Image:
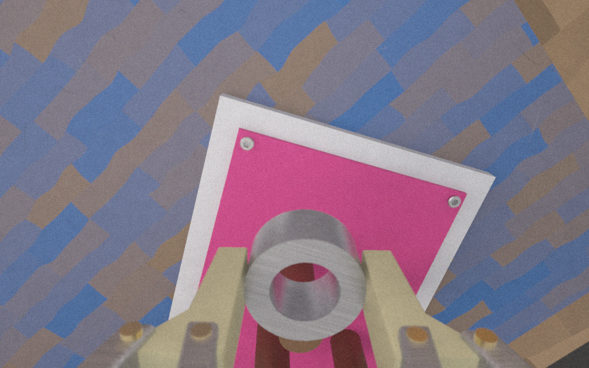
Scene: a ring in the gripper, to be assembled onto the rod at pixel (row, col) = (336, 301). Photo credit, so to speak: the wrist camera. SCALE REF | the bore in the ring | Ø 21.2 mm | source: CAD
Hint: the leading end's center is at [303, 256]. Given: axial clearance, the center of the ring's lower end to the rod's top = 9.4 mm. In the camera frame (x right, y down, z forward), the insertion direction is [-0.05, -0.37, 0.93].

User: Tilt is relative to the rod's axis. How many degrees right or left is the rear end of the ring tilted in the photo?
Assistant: 2.5° left.
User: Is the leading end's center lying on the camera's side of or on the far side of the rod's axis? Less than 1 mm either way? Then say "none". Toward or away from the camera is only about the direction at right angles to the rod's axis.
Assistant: camera's side
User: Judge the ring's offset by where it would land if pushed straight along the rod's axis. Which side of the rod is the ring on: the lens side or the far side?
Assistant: the lens side
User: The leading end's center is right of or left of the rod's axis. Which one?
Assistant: right
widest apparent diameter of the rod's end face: 44 px
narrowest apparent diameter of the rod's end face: 34 px
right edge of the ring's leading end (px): [356, 253]
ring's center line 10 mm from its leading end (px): [304, 273]
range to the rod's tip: 16.8 cm
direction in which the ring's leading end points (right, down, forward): [0.00, -0.37, 0.93]
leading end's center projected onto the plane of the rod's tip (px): [302, 242]
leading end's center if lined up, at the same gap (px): [302, 354]
